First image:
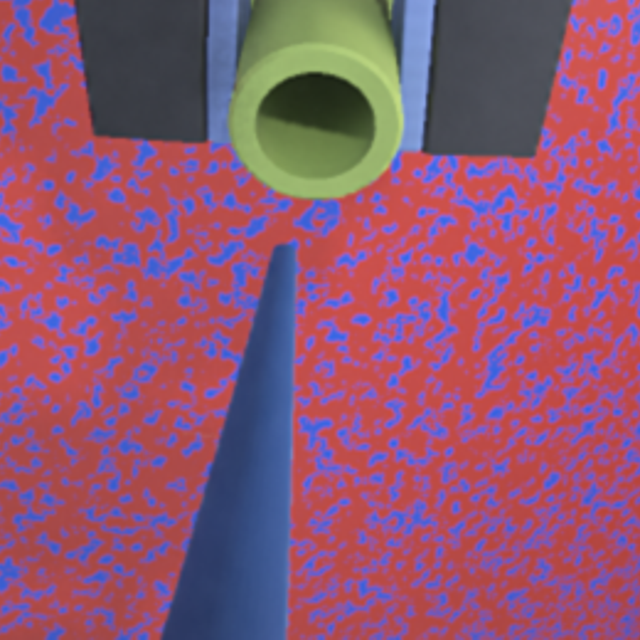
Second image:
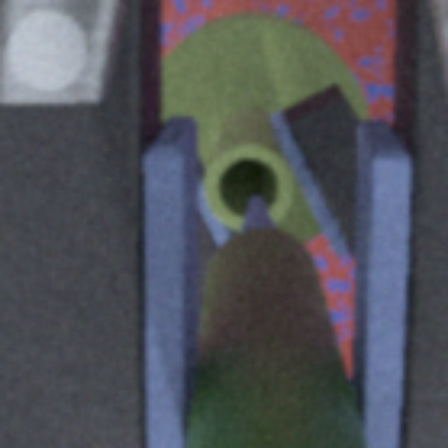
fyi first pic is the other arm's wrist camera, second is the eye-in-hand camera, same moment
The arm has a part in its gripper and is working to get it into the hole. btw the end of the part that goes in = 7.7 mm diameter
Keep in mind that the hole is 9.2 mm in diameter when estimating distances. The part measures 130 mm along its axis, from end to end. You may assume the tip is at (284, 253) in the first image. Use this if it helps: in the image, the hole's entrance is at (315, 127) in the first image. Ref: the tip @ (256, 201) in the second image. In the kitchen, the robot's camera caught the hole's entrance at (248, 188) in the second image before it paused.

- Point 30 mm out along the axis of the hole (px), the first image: (299, 403)
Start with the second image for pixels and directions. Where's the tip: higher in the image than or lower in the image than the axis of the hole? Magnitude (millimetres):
1 mm higher
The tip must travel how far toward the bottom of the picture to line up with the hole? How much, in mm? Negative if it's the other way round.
1
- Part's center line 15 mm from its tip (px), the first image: (258, 427)
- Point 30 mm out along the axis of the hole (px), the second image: (246, 228)
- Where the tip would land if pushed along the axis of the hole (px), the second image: (256, 181)
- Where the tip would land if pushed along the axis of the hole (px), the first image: (295, 130)
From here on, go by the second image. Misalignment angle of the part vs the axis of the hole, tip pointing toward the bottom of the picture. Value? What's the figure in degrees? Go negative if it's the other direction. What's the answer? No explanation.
2
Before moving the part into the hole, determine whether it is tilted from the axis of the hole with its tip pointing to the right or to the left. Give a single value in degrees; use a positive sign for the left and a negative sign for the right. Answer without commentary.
1
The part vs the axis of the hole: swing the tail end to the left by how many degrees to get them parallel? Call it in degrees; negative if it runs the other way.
1
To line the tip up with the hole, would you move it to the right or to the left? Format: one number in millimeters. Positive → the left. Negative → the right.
1
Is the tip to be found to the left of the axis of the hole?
No
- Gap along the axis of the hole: 16 mm
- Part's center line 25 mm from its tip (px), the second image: (258, 234)
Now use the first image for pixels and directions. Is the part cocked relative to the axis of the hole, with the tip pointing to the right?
Yes
